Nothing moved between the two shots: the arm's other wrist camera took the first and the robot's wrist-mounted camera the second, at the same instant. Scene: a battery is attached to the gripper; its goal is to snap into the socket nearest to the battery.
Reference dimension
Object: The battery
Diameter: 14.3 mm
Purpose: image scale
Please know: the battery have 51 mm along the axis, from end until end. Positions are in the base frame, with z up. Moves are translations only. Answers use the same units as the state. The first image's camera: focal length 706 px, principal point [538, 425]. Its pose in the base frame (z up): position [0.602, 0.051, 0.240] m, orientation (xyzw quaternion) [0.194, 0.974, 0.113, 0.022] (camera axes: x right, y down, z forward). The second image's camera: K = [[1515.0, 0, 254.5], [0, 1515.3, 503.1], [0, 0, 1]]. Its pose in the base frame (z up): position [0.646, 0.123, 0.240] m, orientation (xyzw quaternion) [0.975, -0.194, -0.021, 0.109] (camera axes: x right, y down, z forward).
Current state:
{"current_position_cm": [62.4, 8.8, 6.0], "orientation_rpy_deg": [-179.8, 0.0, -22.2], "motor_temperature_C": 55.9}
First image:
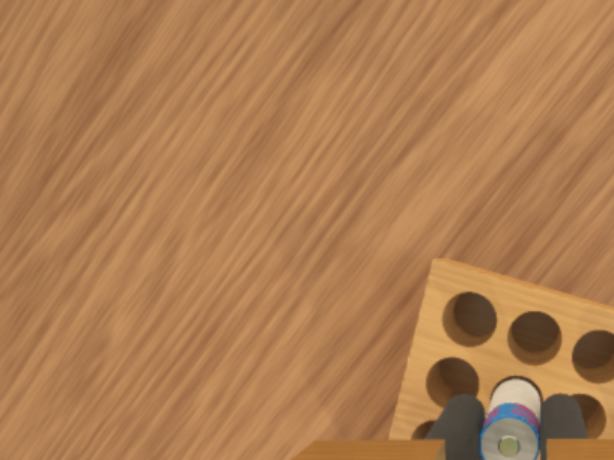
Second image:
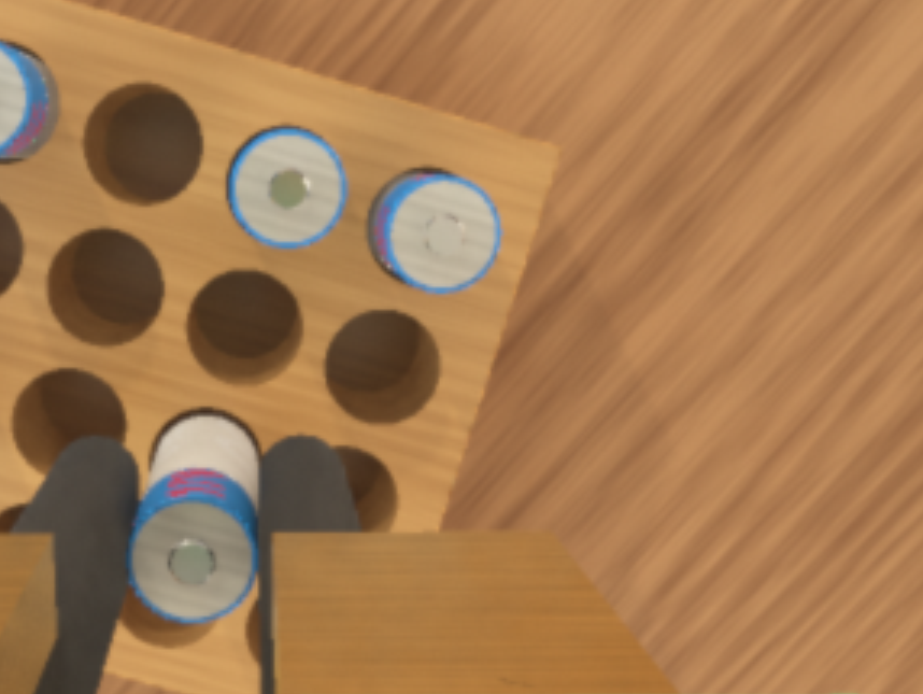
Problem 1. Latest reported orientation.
[-179.8, 0.0, -22.2]
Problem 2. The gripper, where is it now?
[62.4, 8.8, 6.0]
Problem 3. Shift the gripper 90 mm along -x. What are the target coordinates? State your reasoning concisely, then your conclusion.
Now at [62.4, 8.8, 6.0]
Move by [-9.0, 0.0, 0.0]
x: 62.4 - 9.0 = 53.4
y: 8.8 + 0.0 = 8.8
z: 6.0 + 0.0 = 6.0
=> [53.4, 8.8, 6.0]
